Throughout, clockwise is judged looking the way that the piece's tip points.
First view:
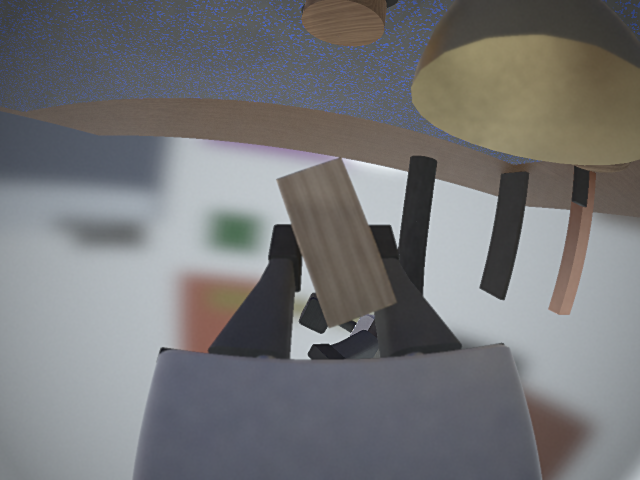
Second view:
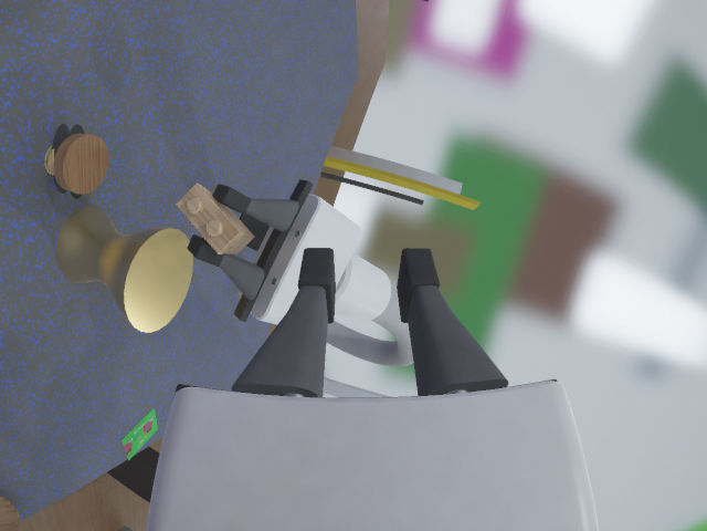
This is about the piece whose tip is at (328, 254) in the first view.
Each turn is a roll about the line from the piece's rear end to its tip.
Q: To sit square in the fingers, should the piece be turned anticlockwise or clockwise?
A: Clockwise
